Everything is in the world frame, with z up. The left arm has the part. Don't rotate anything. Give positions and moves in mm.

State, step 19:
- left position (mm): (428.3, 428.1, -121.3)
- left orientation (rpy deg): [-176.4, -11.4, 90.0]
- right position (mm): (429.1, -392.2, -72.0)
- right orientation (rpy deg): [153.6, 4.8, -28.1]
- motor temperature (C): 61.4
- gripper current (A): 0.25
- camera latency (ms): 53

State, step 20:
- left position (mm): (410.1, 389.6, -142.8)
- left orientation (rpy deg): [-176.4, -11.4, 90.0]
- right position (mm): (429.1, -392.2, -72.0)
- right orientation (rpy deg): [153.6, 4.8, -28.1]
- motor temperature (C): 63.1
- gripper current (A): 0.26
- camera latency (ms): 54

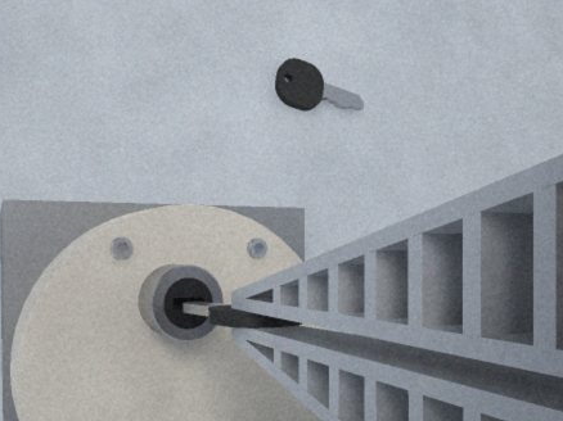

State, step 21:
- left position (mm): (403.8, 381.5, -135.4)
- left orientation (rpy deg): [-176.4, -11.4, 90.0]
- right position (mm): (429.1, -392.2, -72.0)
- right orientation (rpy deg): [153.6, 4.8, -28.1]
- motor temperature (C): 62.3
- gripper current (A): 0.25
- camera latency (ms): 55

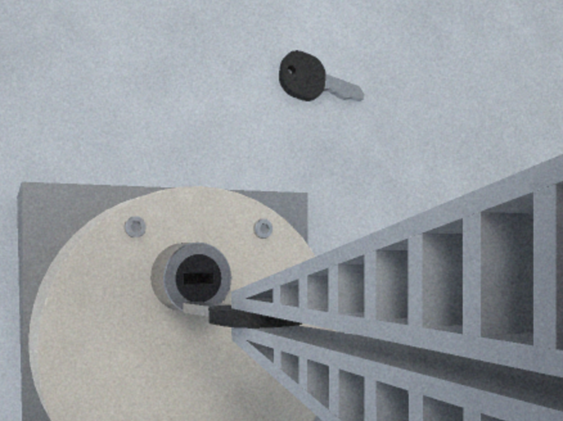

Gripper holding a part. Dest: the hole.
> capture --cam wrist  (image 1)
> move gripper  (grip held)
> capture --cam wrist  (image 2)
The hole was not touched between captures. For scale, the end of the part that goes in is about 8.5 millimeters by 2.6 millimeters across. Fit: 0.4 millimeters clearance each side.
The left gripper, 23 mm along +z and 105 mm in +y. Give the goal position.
(403.8, 486.5, -112.4)
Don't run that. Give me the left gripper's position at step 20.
(410.1, 389.6, -142.8)
